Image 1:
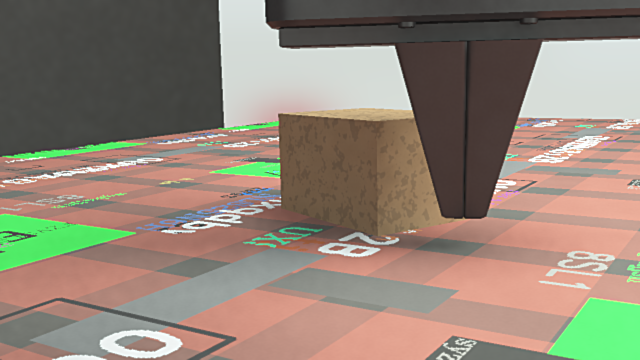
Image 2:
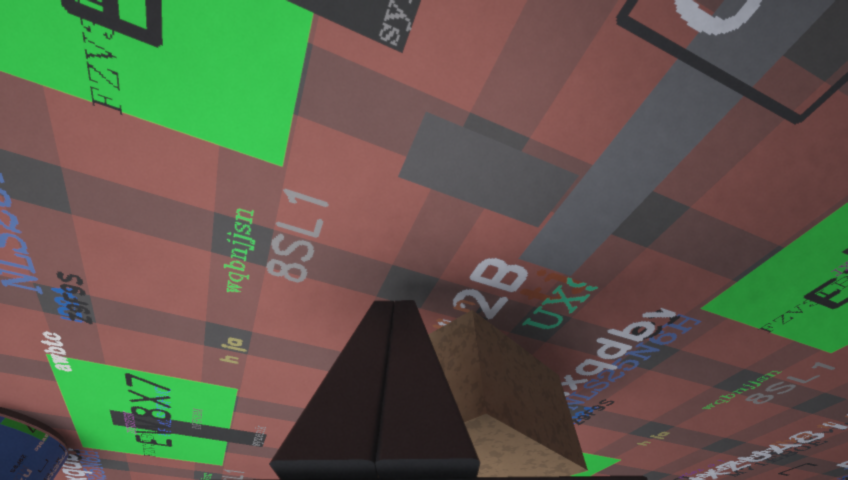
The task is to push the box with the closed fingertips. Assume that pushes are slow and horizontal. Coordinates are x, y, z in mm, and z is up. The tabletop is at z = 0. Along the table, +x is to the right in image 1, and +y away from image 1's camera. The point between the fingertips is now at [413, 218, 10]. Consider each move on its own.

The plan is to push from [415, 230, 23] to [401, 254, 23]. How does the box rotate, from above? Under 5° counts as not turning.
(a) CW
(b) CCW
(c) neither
c

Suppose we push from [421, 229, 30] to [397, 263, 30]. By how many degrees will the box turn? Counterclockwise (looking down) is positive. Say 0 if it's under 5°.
0

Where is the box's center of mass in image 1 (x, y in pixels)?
[371, 163]
